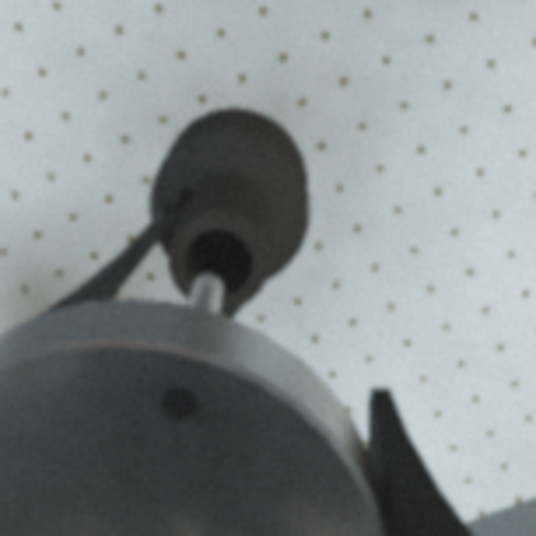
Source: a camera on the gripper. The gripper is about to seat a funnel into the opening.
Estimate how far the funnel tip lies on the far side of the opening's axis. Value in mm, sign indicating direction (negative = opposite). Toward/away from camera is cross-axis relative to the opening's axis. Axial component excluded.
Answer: -3.1

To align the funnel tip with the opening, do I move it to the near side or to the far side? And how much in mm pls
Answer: Far side, 3.1 mm

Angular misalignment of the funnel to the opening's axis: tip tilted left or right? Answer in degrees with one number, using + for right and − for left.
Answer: 0

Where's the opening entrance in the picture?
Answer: [218, 263]

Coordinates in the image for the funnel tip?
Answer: [208, 289]

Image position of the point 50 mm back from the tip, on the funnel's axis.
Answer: [176, 412]

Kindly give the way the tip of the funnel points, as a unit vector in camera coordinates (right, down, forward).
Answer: [-0.01, -0.49, 0.87]

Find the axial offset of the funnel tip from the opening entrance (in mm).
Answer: 26.2 mm

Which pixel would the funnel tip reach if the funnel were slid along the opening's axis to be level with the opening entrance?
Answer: [217, 247]

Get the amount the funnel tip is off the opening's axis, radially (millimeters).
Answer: 3.2 mm
